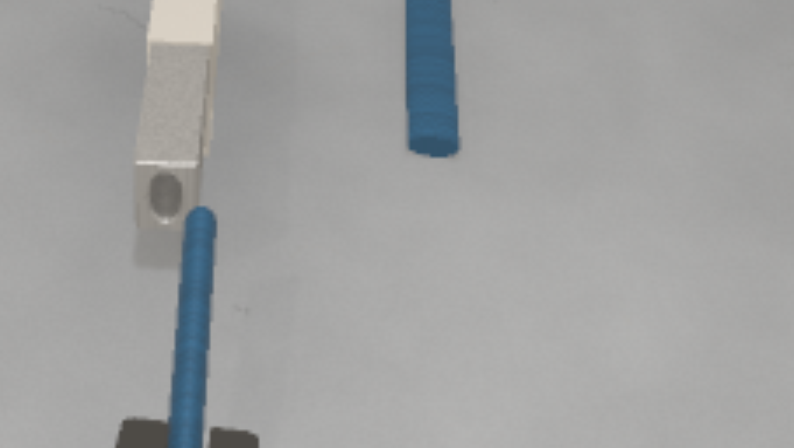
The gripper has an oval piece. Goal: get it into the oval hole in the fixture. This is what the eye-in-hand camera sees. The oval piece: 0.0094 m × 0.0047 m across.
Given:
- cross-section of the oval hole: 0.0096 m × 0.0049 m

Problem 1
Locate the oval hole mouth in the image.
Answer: (165, 198)
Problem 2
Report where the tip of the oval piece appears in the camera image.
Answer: (200, 225)
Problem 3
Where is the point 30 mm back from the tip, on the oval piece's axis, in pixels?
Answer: (187, 412)
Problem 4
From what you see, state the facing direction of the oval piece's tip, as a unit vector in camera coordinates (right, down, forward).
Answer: [0.07, -0.85, 0.52]
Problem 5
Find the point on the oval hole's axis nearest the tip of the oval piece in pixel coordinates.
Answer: (161, 234)
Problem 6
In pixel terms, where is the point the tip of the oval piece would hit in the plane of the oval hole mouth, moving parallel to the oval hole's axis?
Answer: (203, 189)
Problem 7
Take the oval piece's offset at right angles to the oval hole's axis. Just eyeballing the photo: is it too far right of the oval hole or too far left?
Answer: It's too far right.
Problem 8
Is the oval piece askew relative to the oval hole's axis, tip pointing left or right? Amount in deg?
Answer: left, 1°
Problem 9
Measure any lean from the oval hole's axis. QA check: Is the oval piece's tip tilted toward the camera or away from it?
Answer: The tip is tilted 9° toward the camera.
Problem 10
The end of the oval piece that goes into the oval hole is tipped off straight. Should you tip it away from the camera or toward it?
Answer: away
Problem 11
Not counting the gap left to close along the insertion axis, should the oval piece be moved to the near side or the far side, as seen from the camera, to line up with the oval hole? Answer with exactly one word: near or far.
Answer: far
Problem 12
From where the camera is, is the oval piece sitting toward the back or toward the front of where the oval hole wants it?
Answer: front
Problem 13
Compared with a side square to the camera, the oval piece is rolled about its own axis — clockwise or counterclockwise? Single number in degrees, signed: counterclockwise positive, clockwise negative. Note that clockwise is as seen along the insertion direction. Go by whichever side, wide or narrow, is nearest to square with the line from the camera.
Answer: -1
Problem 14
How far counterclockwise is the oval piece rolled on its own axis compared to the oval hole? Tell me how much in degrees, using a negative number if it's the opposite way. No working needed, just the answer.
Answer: -3
